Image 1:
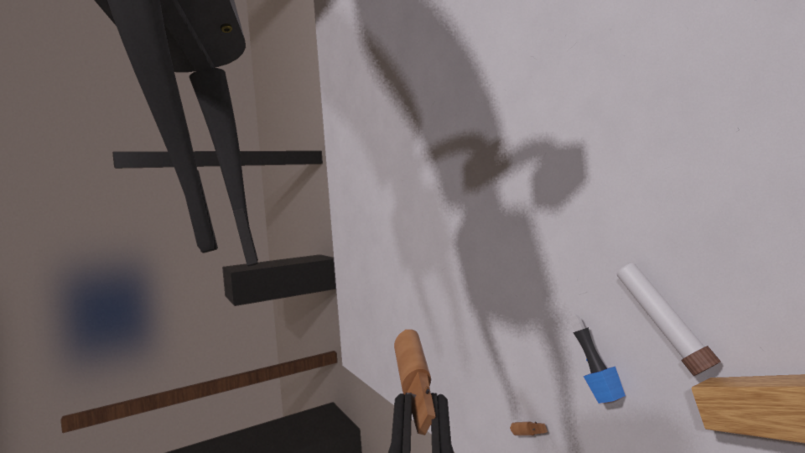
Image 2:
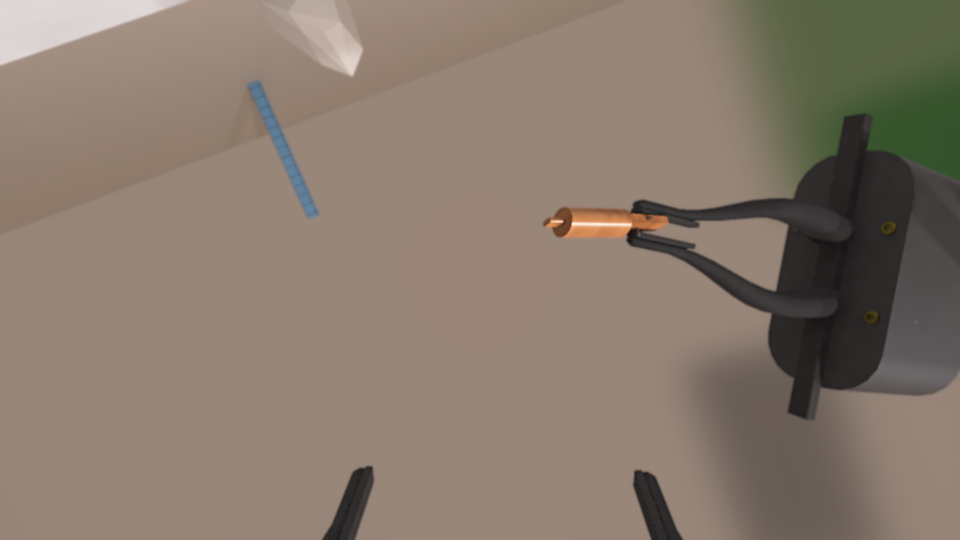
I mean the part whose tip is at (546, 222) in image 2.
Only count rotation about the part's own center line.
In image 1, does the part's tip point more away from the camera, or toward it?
away
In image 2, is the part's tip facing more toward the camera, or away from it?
toward
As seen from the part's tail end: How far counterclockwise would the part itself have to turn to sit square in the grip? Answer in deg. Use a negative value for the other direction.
25
